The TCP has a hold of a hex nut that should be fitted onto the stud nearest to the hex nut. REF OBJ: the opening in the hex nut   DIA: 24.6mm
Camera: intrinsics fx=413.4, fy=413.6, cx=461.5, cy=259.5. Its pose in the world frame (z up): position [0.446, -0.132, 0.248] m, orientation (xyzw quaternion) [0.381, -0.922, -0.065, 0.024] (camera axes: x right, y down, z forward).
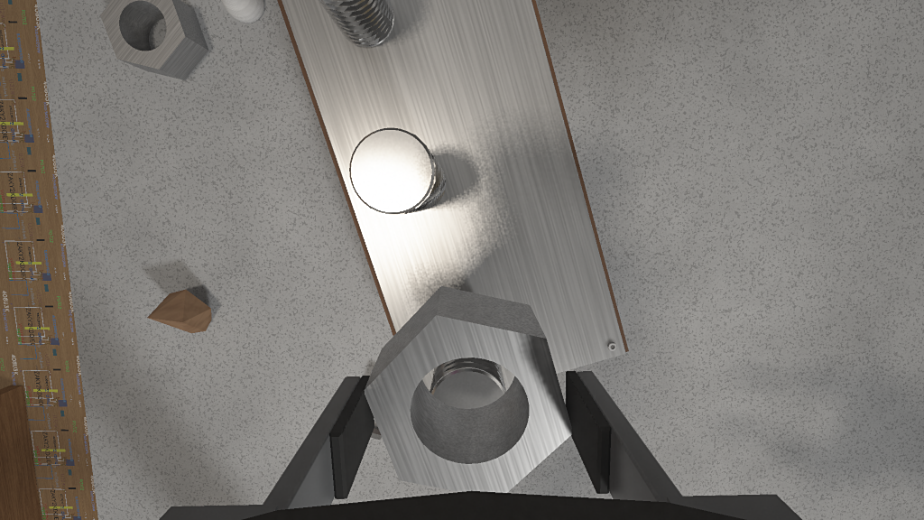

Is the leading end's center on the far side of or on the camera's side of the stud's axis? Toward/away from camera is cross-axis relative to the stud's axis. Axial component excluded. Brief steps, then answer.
Leading end at (468, 365), stud at (468, 406)
Gap along the axis ≈ 13.1 mm
Pushed straight on, it lands at (467, 347)
Its miss has a component of 59.1 px towards the camera
Scale that way ≈ 3.3 px/mm
Offset = 59.1 / 3.3 = 17.9 mm
Final answer: camera's side
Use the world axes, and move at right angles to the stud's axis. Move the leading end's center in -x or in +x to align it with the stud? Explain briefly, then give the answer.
Move right ≈ -0.2 mm, along [-0.69, -0.72, 0.00]
Move away from the camera ≈ 17.9 mm, along [-0.72, 0.69, 0.00]
x: -0.2 × -0.69 + 17.9 × -0.72 = -12.7 mm
Final answer: -x
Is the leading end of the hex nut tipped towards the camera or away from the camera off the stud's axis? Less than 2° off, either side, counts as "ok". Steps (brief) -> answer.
If it were straight, the hex nut would be seen about 22° from end-on
It's seen about 27° from end-on
Its tail end leans 27 - 22 = 5° away from the camera, so its leading end points towards the camera
Final answer: towards
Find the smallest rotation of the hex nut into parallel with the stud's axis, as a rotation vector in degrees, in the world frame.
[3, 4, 0]
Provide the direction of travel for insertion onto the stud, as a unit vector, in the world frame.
[0.00, 0.00, -1.00]
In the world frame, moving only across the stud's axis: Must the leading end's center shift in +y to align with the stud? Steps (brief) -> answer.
Move right ≈ -0.2 mm, along [-0.69, -0.72, 0.00]
Move away from the camera ≈ 17.9 mm, along [-0.72, 0.69, 0.00]
y: -0.2 × -0.72 + 17.9 × 0.69 = 12.5 mm
Final answer: yes
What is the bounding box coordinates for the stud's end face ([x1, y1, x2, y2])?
[431, 371, 505, 441]
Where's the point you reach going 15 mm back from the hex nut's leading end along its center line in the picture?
(469, 398)
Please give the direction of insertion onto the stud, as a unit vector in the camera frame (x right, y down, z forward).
[0.01, -0.14, 0.99]
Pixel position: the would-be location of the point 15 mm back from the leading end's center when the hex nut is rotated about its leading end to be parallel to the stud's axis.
(468, 392)
